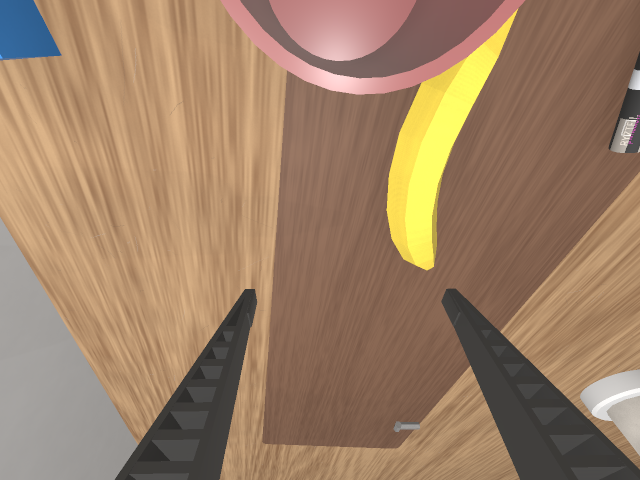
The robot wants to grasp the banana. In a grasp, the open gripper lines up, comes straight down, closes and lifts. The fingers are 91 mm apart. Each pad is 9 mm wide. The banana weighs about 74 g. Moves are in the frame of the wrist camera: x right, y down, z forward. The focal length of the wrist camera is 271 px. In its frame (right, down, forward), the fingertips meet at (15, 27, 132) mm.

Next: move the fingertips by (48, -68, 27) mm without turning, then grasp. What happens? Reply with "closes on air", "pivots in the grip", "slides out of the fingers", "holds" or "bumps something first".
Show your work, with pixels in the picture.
Open fingertips: (350, 169) and (504, 170)
Their height above the table: 11 mm
Way in: clear.
The fingers overlap it by 16 mm from their tips.
Width at the pads: 31 mm
Once gripped, the pads press on it head-on.
Weight: about 74 g
Center of mass: (426, 173), 7 mm horizontally from the middle of where it's gripped
The pads can hold that.
Answer: holds

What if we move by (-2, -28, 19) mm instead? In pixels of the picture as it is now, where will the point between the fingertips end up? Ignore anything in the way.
(343, 238)

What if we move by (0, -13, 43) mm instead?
(342, 261)

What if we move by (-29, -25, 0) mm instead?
(290, 243)

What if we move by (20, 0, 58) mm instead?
(369, 278)
